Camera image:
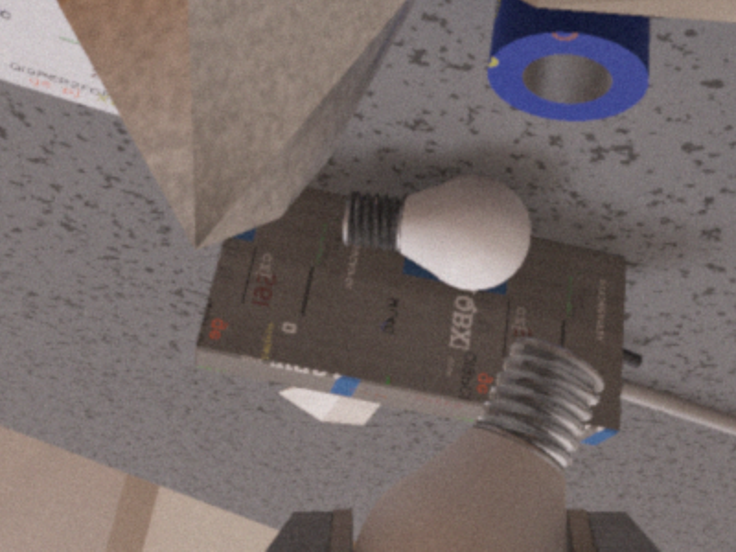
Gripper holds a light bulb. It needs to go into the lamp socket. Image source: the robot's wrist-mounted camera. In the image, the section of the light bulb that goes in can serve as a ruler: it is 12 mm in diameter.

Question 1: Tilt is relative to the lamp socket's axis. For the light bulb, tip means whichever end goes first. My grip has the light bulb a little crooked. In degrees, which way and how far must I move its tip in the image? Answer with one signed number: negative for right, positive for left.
20°

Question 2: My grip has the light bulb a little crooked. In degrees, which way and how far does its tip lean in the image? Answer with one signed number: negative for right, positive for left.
-20°

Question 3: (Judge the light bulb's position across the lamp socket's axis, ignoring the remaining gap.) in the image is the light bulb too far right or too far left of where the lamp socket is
too far right

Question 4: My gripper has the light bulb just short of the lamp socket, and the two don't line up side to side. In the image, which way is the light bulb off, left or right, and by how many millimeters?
Right, 2 mm

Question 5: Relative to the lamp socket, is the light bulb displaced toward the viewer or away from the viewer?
Toward the viewer

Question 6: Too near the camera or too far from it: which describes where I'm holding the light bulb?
Too near the camera.
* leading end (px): (559, 361)
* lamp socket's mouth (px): (566, 79)
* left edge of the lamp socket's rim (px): (522, 76)
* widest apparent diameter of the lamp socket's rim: 90 px
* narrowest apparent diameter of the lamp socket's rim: 49 px
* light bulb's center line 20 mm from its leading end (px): (485, 523)
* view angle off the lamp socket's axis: 57°
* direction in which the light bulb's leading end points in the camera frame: [0.47, -0.77, 0.42]
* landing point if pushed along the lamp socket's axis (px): (580, 68)
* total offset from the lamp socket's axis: 4 mm
